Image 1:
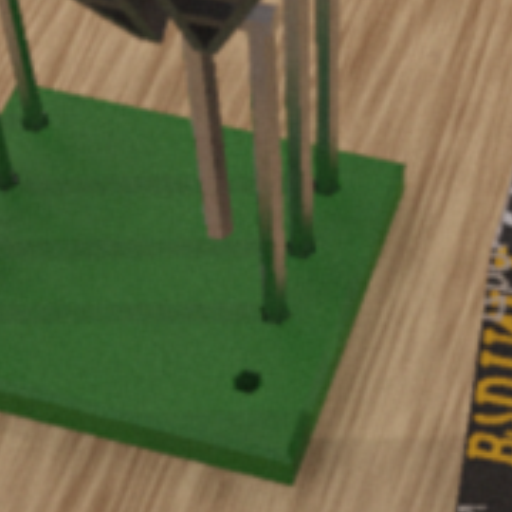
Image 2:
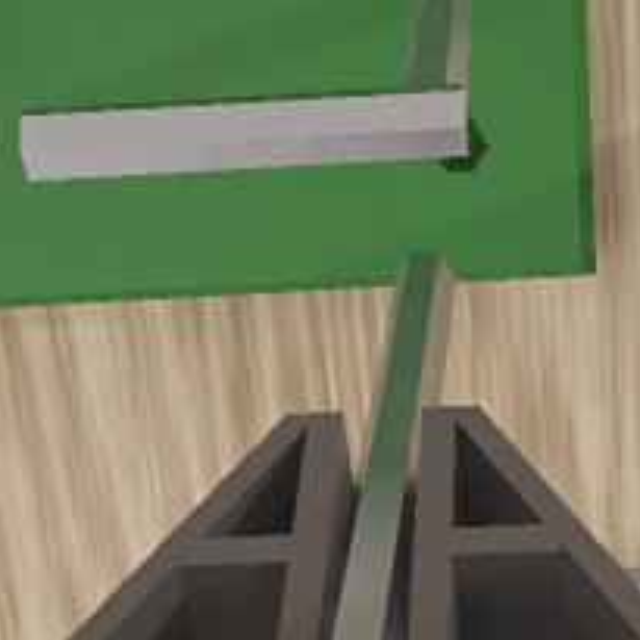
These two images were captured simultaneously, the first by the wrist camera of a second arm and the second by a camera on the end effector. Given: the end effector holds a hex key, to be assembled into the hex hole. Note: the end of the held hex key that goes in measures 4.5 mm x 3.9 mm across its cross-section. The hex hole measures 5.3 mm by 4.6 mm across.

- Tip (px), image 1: [219, 229]
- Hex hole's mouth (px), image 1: [247, 380]
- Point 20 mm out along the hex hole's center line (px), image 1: [241, 305]
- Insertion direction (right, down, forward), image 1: [0.05, 0.45, 0.89]
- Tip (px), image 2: [426, 276]
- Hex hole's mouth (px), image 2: [458, 147]
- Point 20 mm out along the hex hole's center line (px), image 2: [455, 199]
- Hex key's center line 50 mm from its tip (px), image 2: [382, 543]
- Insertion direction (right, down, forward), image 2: [0.00, -0.41, 0.91]
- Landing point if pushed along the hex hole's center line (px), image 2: [438, 162]
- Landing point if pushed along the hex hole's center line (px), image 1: [234, 383]
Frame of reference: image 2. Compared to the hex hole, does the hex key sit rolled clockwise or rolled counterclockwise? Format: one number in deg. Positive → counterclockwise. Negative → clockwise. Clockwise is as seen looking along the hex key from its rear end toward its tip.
0
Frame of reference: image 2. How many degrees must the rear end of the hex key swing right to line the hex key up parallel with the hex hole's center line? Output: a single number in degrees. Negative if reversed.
1
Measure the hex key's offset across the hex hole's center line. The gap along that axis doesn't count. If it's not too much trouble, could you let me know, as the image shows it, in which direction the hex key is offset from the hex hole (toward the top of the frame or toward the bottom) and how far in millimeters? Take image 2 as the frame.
Toward the bottom of the frame, 1.4 mm
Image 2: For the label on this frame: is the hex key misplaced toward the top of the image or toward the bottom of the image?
Bottom
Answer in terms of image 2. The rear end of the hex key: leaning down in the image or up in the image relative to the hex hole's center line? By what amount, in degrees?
0°
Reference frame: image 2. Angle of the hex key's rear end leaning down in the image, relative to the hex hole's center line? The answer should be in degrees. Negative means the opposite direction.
0
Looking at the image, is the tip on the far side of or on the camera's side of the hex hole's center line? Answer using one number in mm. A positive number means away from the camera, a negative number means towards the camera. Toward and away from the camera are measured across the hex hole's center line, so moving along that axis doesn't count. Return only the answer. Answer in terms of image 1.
-0.4
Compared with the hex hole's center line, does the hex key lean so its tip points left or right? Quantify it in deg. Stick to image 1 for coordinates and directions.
Right, 1°
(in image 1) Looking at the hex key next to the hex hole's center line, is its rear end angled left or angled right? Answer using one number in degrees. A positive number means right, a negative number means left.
-1
